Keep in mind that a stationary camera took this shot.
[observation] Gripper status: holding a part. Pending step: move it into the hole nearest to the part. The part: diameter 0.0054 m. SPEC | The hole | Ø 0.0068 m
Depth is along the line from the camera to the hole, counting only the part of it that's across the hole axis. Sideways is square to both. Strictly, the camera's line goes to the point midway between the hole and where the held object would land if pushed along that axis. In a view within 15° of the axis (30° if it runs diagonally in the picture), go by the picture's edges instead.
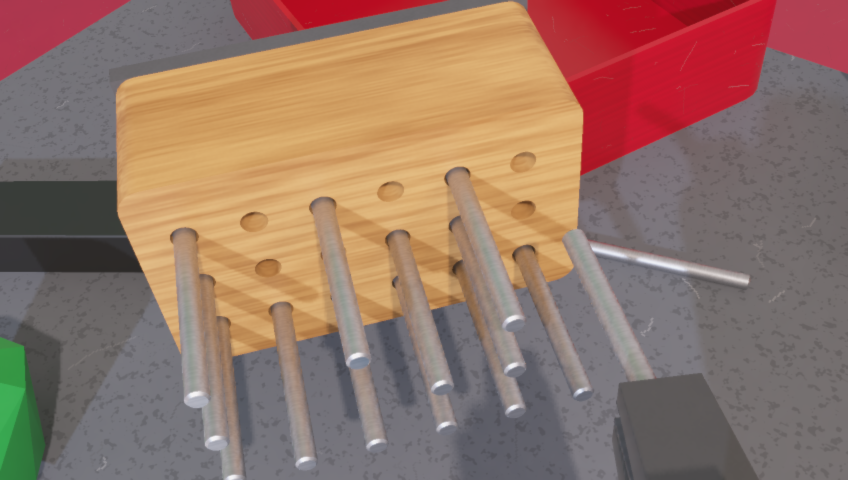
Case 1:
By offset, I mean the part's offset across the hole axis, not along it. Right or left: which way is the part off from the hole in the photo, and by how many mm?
Right, 3.1 mm
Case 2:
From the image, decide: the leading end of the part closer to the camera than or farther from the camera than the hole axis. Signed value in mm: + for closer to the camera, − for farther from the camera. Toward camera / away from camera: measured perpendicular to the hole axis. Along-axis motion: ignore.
0.5
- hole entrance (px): x=523, y=162
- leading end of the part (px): x=572, y=235
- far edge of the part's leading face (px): x=574, y=241
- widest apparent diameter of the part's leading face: 19 px
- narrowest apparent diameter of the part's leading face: 12 px
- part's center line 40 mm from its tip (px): x=639, y=374
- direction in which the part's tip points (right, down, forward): [-0.23, -0.70, 0.68]
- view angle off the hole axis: 45 degrees
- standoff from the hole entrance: 28.9 mm
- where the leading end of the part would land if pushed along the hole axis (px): x=533, y=155
